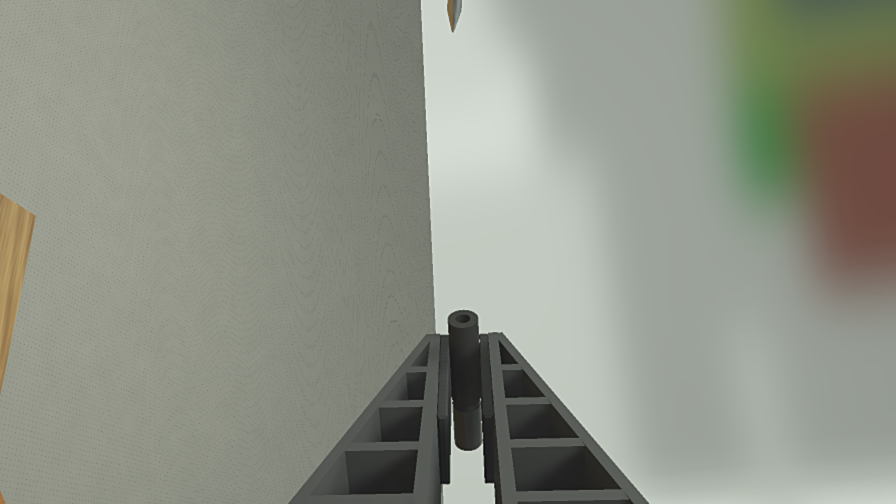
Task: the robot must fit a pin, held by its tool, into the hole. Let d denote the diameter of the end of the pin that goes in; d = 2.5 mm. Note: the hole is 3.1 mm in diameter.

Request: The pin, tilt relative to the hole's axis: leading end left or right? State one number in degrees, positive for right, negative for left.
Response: -6
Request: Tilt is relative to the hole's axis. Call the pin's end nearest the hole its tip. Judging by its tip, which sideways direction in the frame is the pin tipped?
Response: Left
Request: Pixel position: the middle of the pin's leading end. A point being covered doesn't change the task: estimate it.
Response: (452, 32)
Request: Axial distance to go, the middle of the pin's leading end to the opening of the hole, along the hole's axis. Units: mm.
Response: 57.6 mm
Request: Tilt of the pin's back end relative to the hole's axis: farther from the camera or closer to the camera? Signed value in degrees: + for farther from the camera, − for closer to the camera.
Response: -1
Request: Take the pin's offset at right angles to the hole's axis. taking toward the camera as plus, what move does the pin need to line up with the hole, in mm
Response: +2.4 mm
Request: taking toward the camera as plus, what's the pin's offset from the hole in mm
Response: -2.4 mm
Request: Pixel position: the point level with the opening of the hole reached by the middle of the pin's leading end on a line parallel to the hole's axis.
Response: (464, 311)
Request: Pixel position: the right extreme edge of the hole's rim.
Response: (470, 318)
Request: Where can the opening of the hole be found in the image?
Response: (462, 318)
